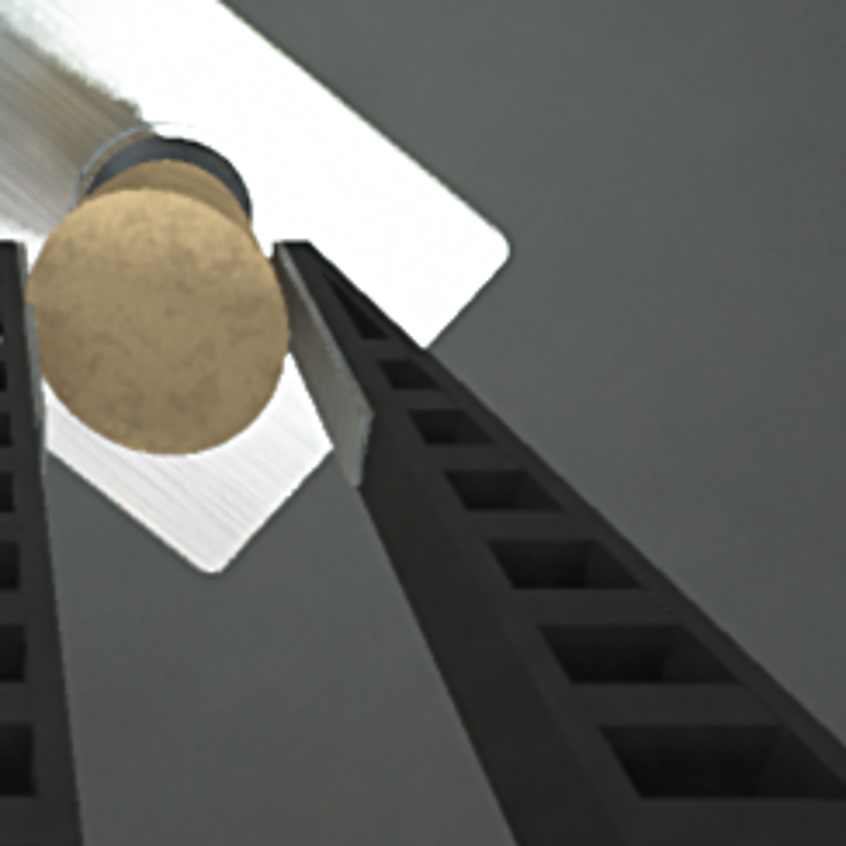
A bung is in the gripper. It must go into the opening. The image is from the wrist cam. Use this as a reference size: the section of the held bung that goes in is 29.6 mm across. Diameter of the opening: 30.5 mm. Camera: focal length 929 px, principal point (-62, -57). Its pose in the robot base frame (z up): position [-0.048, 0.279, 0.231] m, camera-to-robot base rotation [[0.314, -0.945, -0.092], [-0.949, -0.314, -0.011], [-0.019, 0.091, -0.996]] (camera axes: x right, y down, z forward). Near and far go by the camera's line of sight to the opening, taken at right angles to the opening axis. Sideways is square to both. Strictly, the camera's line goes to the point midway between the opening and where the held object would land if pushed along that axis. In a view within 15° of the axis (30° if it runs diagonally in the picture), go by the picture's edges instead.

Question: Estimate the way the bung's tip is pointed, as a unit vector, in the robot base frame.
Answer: [-0.07, -0.31, -0.95]

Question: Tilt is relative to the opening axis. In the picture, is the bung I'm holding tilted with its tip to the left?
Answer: No

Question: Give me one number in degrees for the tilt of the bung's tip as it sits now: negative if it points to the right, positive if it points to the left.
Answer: -8°

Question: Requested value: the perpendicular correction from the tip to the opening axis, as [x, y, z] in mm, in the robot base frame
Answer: [0.6, -1.5, 0.0]

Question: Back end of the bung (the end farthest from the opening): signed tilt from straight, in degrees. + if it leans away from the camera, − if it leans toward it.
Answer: -16°

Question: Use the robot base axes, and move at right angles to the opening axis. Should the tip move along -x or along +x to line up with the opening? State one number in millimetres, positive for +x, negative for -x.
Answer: 0.6
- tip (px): (169, 237)
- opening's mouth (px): (168, 218)
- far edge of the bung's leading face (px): (207, 310)
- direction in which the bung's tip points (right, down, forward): [0.28, 0.08, 0.96]
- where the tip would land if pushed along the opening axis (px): (159, 219)
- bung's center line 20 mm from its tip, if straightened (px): (200, 293)
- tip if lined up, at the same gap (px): (179, 237)
